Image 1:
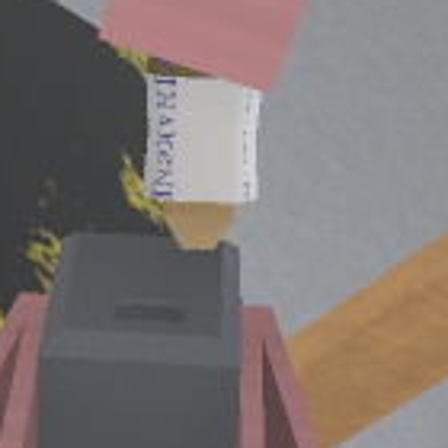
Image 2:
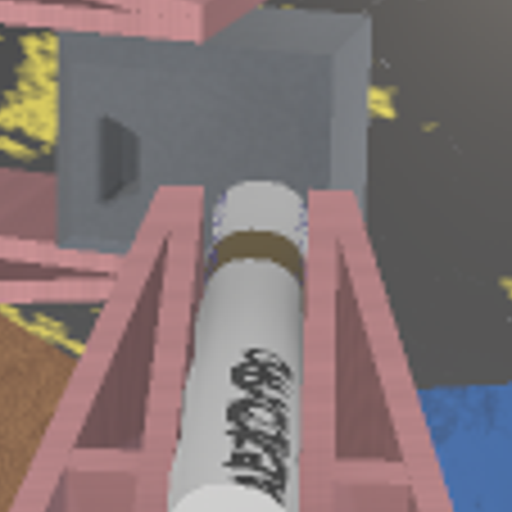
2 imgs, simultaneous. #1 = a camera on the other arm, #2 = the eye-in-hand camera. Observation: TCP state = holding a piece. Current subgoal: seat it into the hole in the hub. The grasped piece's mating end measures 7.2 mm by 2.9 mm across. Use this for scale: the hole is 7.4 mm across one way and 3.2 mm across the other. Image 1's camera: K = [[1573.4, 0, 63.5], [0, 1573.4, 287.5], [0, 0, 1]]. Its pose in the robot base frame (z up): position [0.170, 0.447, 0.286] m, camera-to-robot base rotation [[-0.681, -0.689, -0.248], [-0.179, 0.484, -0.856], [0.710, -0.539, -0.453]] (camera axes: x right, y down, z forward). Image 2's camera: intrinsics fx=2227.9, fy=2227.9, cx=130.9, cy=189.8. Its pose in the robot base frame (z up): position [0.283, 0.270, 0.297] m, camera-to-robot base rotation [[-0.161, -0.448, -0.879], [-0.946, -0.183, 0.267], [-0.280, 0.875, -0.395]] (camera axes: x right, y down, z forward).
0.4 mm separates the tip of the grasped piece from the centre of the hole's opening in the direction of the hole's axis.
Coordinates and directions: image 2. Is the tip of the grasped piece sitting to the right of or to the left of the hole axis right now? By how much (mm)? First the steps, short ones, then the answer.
Leading end at [262, 229], hole at [118, 161]
Gap along the axis ≈ 0.4 mm
Pushed straight in, it lands at [263, 227]
Its miss has a component of 146.1 px to the right
Scale that way ≈ 11.98 px/mm
Offset = 146.1 / 11.98 = 12.2 mm
So: right, 12.2 mm
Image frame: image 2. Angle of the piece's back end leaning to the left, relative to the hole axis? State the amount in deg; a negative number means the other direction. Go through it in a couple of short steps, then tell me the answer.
Leading end at [262, 229]
50 mm back along its center line: [236, 493]
If it were straight, that would be at [44, 487]
The difference has a component of 186.5 px to the right
At about 16.32 px/mm, that's 186.5 / 16.32 = 11.4 mm
Its back end leans asin(11.4 / 50) = 13° that way, so its leading end points to the left
So: -13
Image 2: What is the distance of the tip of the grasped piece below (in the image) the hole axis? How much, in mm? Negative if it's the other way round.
4.3
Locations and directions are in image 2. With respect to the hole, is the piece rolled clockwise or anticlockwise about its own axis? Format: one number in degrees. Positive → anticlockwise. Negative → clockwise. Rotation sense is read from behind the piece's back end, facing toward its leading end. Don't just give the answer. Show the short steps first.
Across its leading end, its midline runs from [254, 228] to [270, 229]
Matched to the hole, that would run from [254, 228] to [270, 229]
So it's rolled about 0°
So: 0
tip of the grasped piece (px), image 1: [197, 248]
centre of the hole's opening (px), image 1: [149, 310]
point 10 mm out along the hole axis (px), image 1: [153, 215]
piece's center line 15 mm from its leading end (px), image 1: [203, 99]
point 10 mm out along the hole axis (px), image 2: [77, 198]
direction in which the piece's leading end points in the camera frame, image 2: [0.09, -0.29, 0.95]
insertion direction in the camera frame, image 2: [0.31, -0.29, 0.90]
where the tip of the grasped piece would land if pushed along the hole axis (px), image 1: [197, 251]
